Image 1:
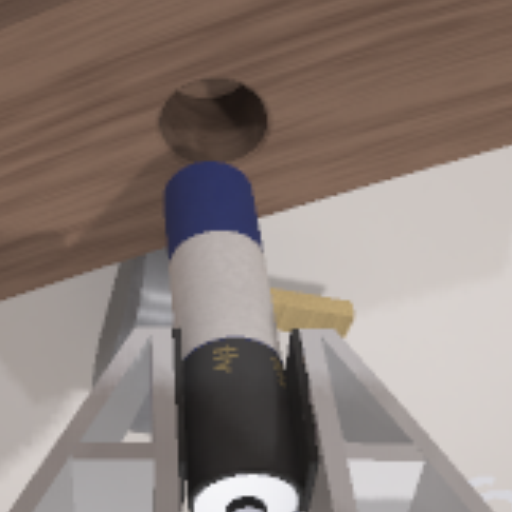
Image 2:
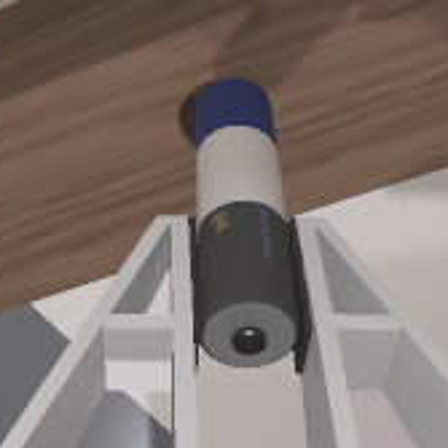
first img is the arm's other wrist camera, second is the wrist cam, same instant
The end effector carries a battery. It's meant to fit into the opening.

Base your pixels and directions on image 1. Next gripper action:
Move the battery 1.5 mm right and 5.4 mm towards the camera. Then push it straight in.
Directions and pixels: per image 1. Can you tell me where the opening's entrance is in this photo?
(213, 125)
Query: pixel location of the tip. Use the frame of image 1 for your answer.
(207, 194)
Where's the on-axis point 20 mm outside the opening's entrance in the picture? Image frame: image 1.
(224, 234)
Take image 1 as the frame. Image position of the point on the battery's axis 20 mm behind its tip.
(223, 314)
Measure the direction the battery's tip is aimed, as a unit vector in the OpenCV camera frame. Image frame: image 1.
[-0.01, -0.80, 0.60]
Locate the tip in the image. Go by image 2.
(233, 108)
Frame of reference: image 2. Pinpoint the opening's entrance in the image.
(223, 118)
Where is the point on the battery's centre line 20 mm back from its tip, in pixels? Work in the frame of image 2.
(240, 194)
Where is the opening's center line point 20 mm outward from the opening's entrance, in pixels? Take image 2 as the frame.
(232, 199)
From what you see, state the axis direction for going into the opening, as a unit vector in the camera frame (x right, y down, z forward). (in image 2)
[0.02, -0.71, 0.70]
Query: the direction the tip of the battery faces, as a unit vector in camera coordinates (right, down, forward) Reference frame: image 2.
[0.06, -0.71, 0.70]
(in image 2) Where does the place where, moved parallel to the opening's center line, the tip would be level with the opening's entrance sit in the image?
(230, 86)
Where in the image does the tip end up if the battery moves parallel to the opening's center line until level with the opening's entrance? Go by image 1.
(204, 161)
